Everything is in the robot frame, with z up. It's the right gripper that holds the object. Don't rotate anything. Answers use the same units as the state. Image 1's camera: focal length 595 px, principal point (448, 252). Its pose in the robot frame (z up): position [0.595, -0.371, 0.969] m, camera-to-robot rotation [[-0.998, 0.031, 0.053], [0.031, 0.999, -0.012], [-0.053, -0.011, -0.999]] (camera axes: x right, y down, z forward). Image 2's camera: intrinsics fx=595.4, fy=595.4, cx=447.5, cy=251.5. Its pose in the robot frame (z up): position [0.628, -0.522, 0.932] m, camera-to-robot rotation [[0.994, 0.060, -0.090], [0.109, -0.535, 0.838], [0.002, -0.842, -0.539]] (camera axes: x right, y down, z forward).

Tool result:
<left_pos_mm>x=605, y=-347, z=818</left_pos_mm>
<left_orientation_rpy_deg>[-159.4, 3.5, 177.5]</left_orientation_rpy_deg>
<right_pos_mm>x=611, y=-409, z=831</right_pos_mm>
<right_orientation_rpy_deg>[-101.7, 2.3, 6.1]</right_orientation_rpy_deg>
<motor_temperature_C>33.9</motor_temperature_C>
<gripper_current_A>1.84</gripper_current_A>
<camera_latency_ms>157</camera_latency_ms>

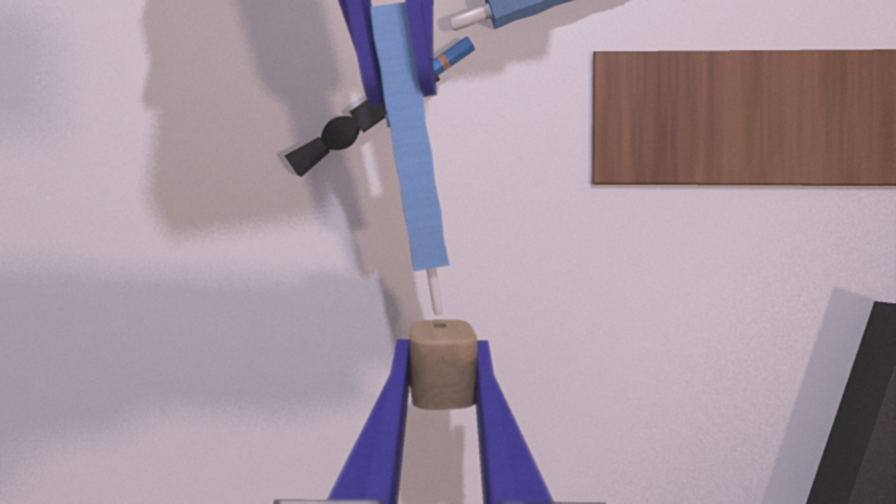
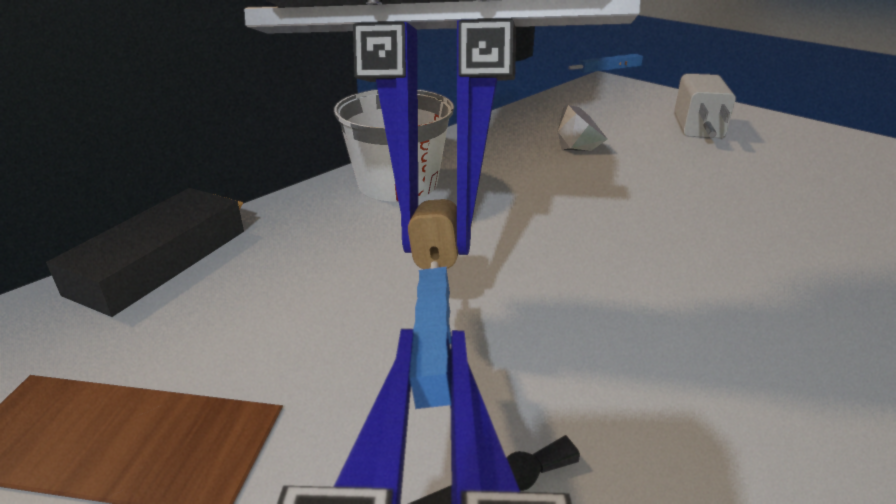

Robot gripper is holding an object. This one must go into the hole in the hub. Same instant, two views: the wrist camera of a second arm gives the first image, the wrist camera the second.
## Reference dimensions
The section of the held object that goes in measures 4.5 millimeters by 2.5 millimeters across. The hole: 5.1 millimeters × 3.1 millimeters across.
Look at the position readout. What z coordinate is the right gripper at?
831 mm
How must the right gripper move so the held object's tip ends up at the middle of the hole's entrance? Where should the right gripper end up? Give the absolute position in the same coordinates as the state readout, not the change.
x=611, y=-406, z=835
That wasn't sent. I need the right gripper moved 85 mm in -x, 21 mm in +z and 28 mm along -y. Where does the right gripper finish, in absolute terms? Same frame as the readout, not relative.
x=526, y=-437, z=852
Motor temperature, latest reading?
33.9 C
